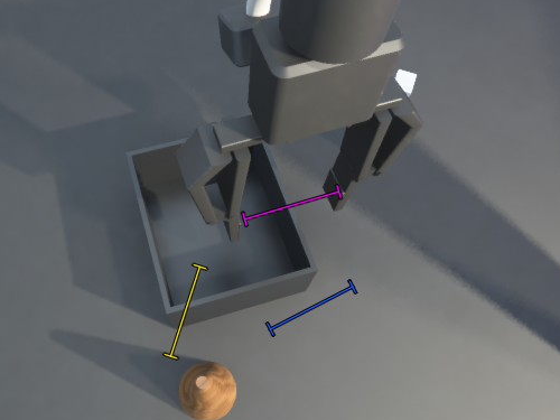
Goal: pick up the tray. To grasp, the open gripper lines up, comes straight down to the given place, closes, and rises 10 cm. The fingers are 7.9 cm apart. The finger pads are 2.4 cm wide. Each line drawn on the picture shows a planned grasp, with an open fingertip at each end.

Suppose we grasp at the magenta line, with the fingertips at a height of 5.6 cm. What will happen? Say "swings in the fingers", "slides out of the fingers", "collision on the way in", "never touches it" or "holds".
never touches it
